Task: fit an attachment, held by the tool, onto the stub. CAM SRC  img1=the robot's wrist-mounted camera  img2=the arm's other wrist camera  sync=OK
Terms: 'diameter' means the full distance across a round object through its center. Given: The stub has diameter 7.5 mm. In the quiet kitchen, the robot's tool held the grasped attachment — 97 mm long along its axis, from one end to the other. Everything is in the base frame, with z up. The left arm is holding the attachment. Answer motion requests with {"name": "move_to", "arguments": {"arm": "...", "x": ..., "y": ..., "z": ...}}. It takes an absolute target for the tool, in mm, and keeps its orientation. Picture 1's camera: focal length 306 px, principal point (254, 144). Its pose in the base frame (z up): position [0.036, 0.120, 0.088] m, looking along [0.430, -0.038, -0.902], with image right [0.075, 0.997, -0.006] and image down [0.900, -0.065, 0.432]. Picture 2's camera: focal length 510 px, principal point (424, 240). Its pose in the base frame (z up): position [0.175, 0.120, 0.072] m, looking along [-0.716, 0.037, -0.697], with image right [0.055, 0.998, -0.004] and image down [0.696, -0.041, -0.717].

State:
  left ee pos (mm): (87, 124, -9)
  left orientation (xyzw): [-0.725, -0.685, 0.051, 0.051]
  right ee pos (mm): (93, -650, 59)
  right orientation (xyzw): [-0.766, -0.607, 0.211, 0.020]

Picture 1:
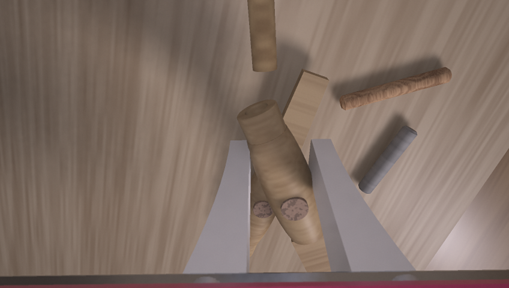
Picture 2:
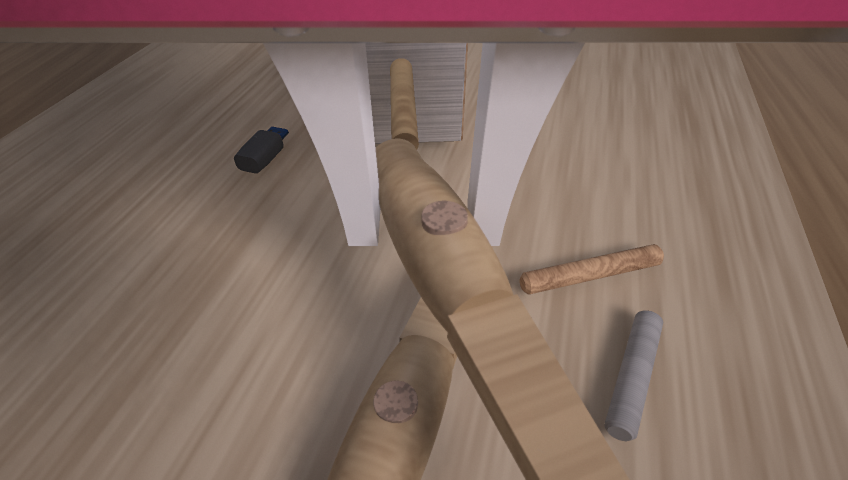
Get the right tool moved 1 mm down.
{"name": "move_to", "arguments": {"arm": "right", "x": 93, "y": -650, "z": 58}}
